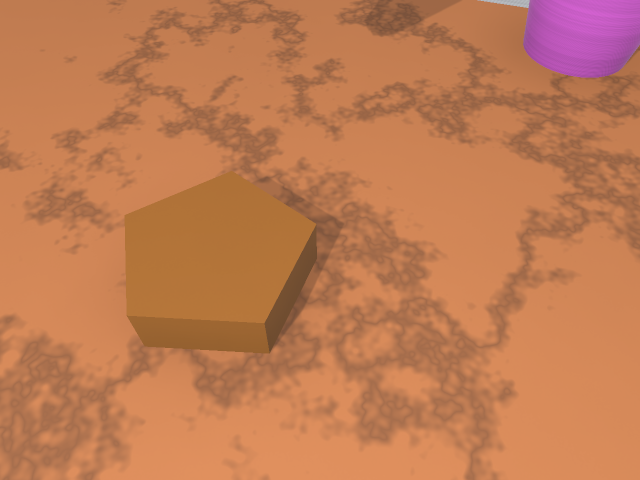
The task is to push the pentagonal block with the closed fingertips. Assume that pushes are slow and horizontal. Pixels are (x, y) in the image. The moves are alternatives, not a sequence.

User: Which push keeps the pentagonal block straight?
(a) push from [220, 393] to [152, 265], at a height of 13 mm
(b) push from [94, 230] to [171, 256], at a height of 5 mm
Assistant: (b)

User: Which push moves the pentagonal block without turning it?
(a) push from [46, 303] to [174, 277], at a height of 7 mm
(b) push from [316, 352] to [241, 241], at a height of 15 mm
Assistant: (a)

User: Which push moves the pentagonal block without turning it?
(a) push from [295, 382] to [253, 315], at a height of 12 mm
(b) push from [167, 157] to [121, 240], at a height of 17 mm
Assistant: (a)
